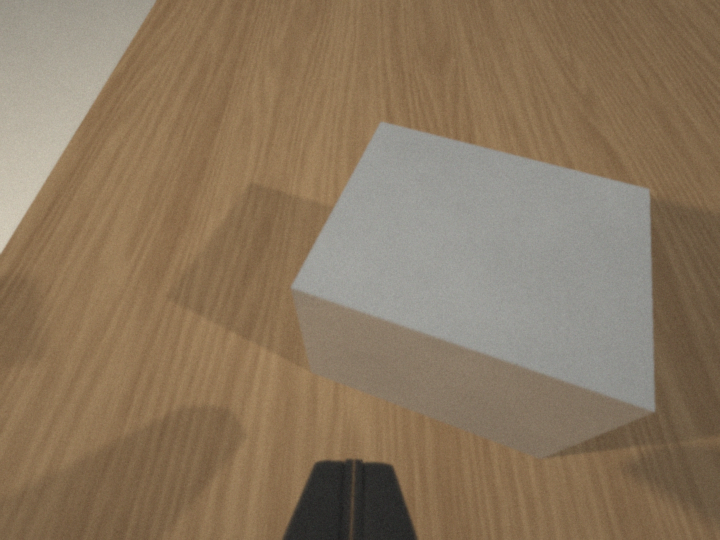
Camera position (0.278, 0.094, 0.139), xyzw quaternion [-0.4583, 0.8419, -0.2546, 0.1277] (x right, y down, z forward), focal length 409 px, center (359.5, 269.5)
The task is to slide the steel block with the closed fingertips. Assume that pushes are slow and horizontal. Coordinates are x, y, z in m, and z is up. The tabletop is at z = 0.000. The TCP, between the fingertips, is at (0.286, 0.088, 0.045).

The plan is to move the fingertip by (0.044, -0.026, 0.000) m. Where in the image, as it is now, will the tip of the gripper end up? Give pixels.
(348, 268)

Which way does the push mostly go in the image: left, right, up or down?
up

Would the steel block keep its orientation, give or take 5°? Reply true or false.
false
